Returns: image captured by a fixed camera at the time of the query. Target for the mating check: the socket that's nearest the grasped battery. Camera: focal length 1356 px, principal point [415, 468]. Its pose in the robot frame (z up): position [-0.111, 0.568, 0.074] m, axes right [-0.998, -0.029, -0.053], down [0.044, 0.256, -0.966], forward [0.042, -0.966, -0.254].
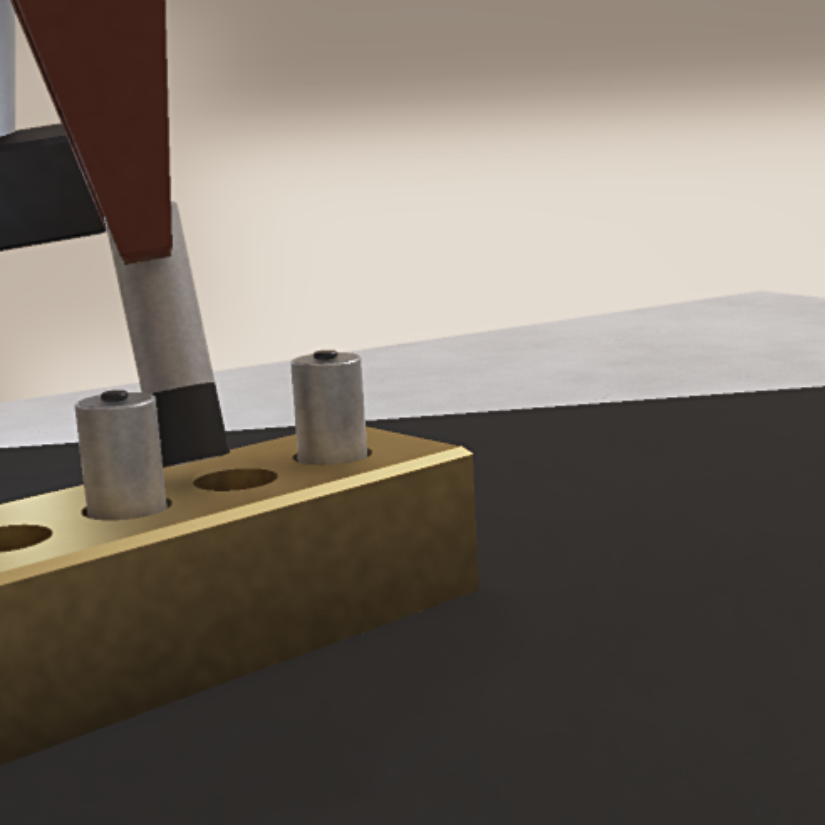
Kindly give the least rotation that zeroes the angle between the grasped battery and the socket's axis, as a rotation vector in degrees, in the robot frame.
[-12, -9, 0]

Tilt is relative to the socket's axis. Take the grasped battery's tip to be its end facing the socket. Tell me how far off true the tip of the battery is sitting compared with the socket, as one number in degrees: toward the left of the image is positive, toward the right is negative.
-6.5°

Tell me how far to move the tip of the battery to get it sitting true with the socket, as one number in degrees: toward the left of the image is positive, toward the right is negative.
6.5°

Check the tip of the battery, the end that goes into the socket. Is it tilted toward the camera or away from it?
Toward the camera

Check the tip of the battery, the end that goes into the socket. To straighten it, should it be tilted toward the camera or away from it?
Away from it

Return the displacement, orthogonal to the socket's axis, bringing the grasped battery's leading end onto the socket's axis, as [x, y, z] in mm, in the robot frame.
[-7.9, 1.0, 0.0]

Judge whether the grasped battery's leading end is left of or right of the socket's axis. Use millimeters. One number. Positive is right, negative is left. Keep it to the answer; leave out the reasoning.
-7.6

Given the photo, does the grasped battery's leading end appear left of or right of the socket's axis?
Left

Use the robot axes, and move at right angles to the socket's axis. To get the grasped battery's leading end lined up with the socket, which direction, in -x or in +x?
-x

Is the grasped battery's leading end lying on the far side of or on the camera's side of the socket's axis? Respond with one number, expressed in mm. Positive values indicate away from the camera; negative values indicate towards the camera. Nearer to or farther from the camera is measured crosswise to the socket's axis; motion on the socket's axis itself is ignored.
2.5

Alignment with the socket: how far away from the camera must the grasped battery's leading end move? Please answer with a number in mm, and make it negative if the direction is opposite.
-2.5

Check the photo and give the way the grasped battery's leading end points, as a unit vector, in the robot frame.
[-0.16, 0.21, -0.97]

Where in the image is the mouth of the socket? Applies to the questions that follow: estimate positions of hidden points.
[235, 479]

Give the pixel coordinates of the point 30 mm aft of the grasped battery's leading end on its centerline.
[162, 310]

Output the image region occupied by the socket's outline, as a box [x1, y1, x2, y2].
[193, 468, 278, 491]

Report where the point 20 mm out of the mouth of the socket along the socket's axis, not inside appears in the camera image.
[226, 378]

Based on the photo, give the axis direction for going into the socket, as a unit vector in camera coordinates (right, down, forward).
[0.05, 0.97, 0.25]

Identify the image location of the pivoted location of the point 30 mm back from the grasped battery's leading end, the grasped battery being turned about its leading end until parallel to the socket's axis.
[179, 308]

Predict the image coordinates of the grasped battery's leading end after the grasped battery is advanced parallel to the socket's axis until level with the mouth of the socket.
[196, 479]
